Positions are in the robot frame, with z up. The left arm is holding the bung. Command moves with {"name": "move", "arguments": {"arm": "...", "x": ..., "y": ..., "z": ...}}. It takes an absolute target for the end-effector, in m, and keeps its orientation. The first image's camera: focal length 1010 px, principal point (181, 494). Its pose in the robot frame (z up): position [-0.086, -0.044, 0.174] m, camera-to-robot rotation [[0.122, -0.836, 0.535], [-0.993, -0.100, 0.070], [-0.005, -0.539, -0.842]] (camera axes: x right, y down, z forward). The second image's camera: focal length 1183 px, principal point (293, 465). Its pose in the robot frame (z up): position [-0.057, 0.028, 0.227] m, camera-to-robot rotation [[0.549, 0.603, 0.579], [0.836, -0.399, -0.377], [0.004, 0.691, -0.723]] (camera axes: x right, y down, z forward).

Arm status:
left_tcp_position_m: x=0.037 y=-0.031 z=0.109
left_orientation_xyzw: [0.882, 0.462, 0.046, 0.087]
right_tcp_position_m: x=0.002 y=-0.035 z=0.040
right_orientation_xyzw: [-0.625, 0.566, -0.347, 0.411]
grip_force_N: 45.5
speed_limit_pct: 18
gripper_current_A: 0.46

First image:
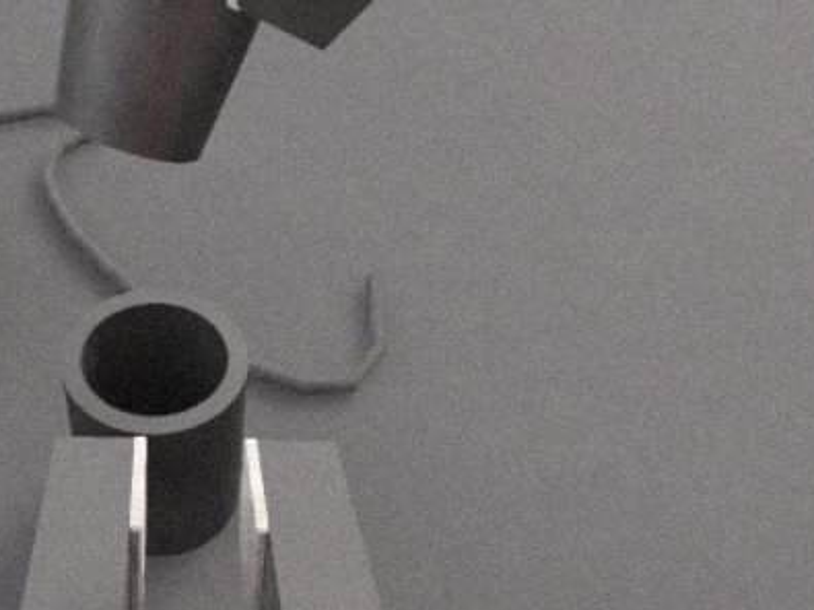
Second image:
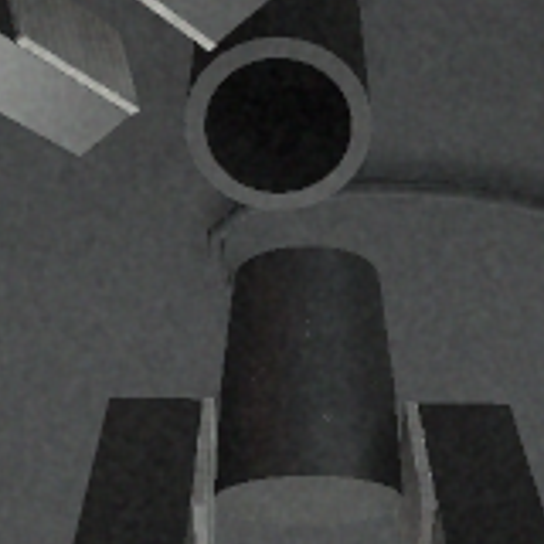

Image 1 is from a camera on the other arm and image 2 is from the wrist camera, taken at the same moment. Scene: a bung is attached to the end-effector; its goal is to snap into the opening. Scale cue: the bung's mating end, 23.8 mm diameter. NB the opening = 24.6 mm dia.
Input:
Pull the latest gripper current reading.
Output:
0.46 A
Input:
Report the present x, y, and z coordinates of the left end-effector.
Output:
x=0.037 y=-0.031 z=0.109
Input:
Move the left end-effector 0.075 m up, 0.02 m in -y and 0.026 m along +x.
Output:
{"name": "move", "arguments": {"arm": "left", "x": 0.063, "y": -0.051, "z": 0.184}}
